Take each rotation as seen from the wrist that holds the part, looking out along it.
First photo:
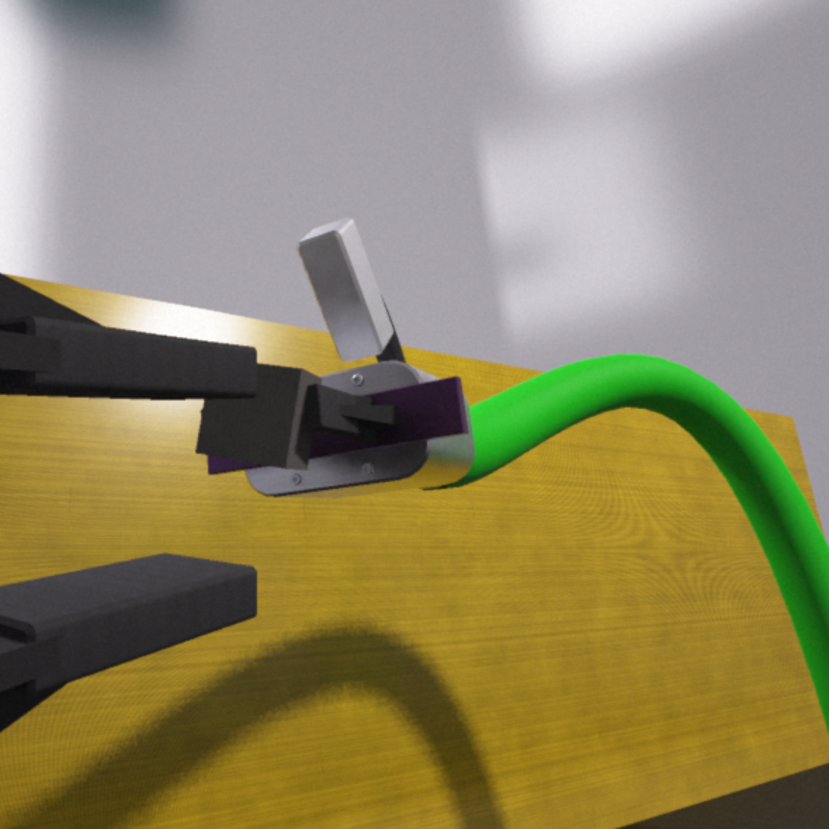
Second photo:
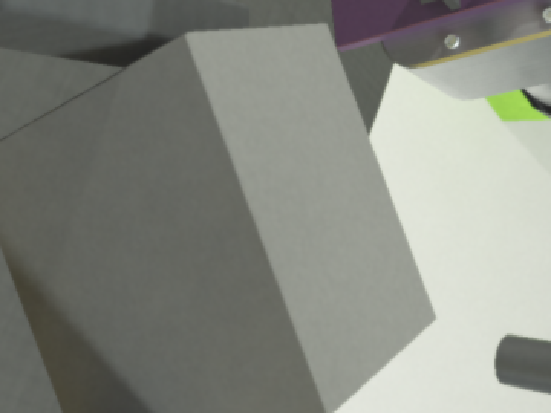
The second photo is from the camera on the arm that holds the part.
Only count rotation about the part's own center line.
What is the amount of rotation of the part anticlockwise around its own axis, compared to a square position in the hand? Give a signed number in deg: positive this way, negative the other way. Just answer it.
17
